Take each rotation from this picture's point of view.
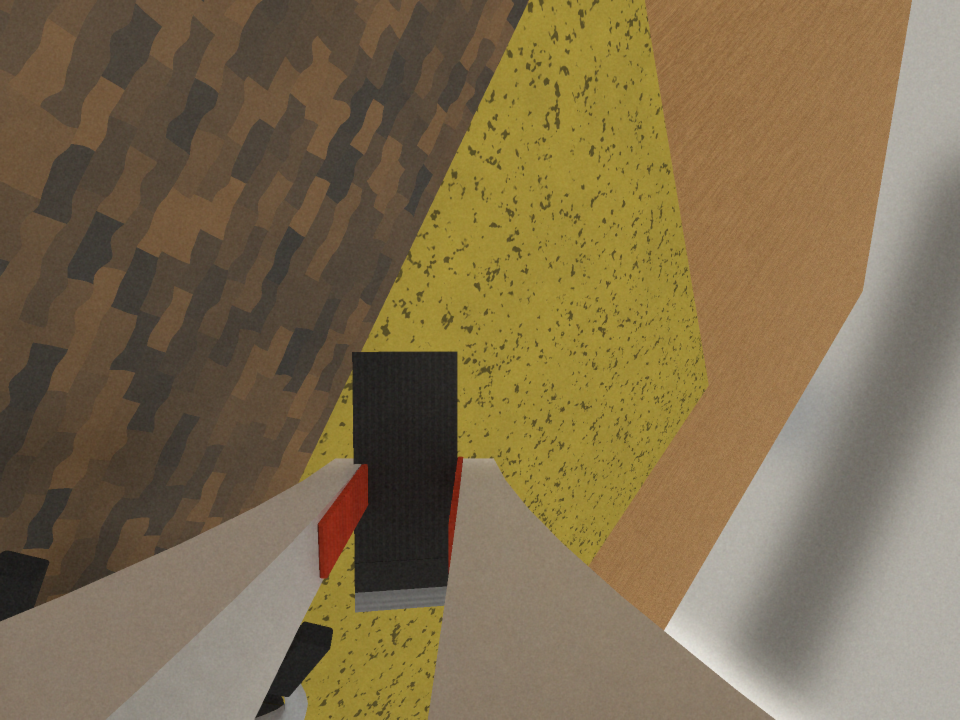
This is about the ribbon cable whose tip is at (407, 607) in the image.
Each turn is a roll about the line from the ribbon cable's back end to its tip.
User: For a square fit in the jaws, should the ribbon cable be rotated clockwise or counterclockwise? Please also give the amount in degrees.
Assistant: 8° clockwise
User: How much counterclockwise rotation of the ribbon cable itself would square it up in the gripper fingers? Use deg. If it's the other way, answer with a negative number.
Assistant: -8
